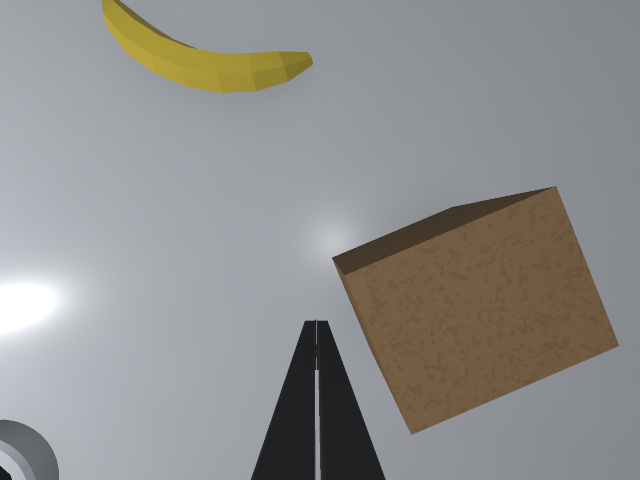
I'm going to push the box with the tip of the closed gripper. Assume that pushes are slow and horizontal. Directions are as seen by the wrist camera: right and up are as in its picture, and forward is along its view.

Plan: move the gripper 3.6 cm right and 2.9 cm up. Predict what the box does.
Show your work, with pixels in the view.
The push goes from (316, 327) to (374, 280).
In the view, it goes mostly right.
The center of mass is at (437, 290). Projected to the push's height, it's at (441, 291).
The push's line passes above the center of mass.
Pushing right, above the center of mass, turns it clockwise.
Answer: It slides, and turns clockwise by about 15° (seen from above).
